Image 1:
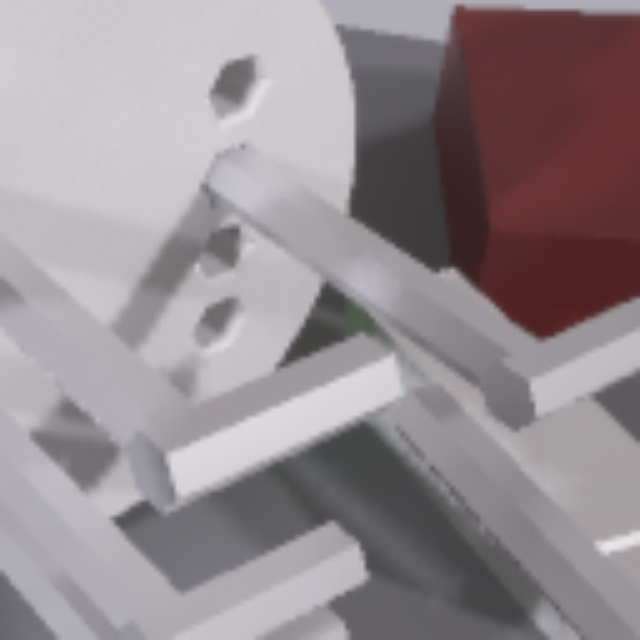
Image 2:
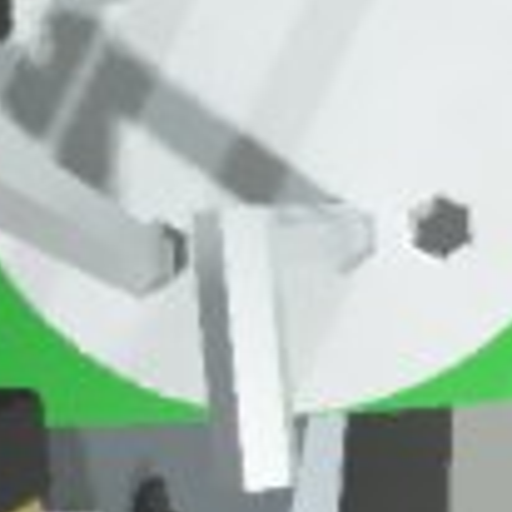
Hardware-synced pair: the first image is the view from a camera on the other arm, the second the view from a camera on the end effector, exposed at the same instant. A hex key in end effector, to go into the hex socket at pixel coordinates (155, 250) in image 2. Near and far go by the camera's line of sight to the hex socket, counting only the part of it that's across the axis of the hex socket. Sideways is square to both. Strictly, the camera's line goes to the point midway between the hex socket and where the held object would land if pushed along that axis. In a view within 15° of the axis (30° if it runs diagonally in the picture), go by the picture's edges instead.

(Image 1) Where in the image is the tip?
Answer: (417, 407)
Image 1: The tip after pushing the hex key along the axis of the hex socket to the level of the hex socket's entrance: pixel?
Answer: (228, 264)
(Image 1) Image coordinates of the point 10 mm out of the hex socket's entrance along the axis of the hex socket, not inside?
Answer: (257, 357)
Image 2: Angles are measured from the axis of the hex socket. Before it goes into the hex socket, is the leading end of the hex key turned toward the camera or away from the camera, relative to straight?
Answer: away
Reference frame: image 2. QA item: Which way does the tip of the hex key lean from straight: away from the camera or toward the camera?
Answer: The tip leans 2° away from the camera.
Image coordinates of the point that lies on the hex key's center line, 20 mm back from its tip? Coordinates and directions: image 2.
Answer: (87, 231)
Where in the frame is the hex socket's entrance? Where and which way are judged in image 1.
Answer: (219, 326)
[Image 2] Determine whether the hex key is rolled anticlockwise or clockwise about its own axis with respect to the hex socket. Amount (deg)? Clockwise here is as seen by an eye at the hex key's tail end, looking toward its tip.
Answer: 1° clockwise
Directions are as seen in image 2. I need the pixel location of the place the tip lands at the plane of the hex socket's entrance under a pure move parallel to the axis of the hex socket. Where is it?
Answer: (232, 250)
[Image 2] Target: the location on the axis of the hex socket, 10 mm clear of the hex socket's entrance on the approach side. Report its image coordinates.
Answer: (134, 253)
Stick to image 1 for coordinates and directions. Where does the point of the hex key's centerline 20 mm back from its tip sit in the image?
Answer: (500, 496)
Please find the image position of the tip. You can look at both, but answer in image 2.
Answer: (142, 263)
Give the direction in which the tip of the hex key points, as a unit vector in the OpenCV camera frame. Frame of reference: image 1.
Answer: [-0.32, -0.57, 0.76]
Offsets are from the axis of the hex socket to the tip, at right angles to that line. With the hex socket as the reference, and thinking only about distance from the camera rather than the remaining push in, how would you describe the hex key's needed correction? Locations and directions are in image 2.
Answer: Further from the camera
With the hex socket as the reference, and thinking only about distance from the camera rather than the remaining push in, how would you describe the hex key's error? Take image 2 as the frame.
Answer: Closer to the camera than the target
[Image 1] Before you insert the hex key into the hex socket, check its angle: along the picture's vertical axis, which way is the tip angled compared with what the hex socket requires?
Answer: Up
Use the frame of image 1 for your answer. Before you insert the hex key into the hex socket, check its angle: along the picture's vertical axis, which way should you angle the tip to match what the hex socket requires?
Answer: Down
